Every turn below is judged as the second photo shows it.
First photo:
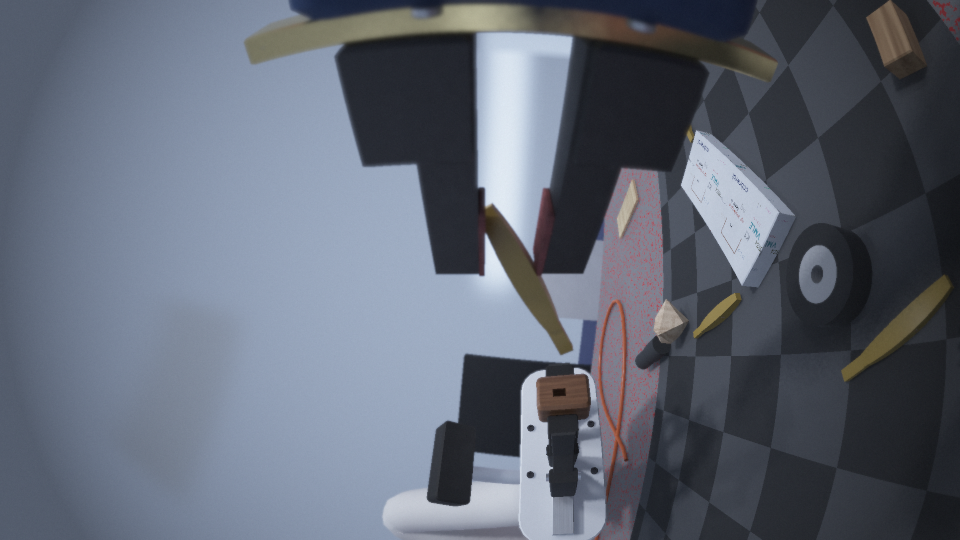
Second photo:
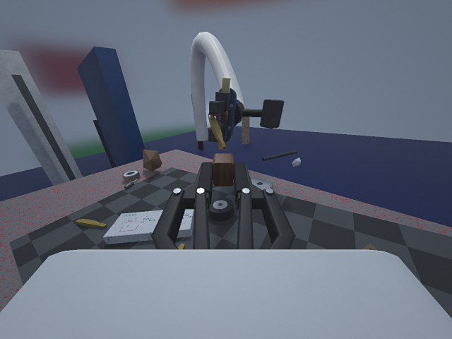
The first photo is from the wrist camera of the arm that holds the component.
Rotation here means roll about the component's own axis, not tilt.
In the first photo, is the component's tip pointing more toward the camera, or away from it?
Away

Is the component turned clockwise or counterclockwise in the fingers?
Counterclockwise
